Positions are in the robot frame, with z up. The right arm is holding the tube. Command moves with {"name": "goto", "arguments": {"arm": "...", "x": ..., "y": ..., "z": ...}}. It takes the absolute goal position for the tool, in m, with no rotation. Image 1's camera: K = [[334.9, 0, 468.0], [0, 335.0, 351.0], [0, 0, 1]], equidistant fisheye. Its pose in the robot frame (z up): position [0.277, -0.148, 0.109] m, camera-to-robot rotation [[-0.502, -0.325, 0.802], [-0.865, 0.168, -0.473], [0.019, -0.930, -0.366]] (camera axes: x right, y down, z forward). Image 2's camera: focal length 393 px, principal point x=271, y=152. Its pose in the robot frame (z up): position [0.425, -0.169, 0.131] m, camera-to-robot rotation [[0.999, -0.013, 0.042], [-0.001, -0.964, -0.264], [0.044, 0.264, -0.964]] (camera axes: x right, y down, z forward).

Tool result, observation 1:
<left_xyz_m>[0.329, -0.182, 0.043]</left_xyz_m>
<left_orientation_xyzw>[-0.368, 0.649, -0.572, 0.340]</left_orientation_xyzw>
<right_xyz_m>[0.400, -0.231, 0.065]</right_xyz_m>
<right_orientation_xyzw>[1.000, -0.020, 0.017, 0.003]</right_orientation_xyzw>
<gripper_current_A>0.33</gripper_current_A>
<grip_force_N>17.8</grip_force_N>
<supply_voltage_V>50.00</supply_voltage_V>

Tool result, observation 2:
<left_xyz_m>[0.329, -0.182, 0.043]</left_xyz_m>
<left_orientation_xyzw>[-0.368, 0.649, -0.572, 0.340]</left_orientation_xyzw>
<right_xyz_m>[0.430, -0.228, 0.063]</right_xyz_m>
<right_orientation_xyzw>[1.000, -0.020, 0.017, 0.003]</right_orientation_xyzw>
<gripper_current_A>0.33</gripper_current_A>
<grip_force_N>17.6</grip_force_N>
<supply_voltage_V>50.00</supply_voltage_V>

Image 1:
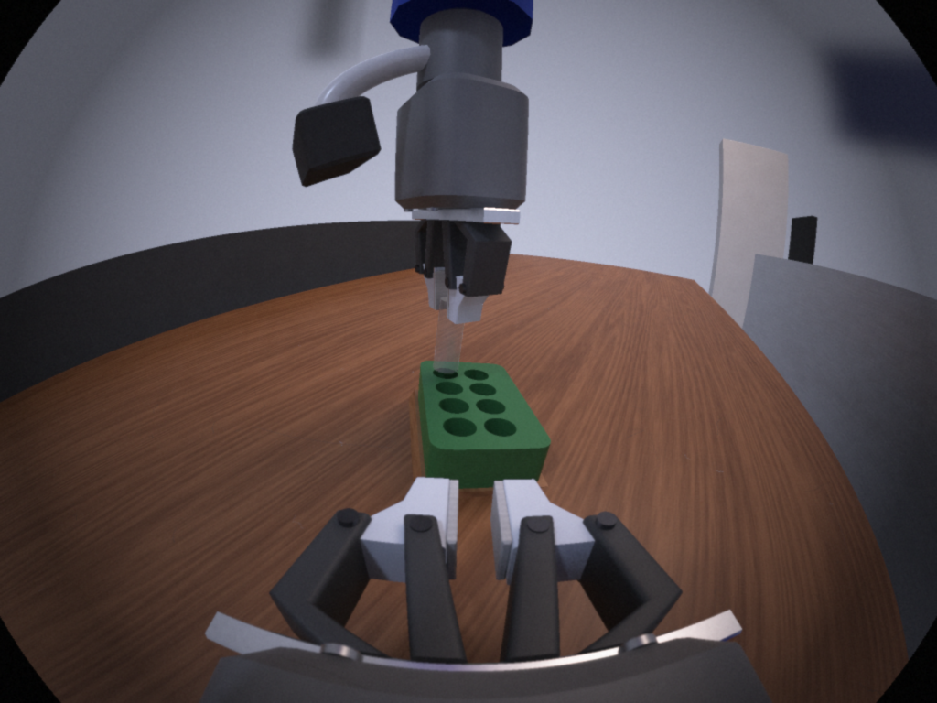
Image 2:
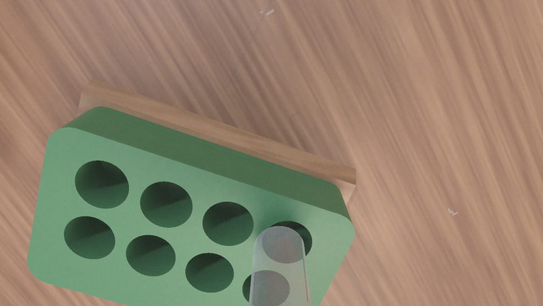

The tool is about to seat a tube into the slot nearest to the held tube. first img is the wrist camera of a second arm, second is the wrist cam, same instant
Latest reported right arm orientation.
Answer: [1.000, -0.020, 0.017, 0.003]
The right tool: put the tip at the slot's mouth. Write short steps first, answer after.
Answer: Now at [0.430, -0.228, 0.063]
Move by [0.003, -0.001, -0.004]
x: 0.430 + 0.003 = 0.433
y: -0.228 - 0.001 = -0.229
z: 0.063 - 0.004 = 0.059
Answer: {"name": "goto", "arguments": {"arm": "right", "x": 0.433, "y": -0.229, "z": 0.059}}
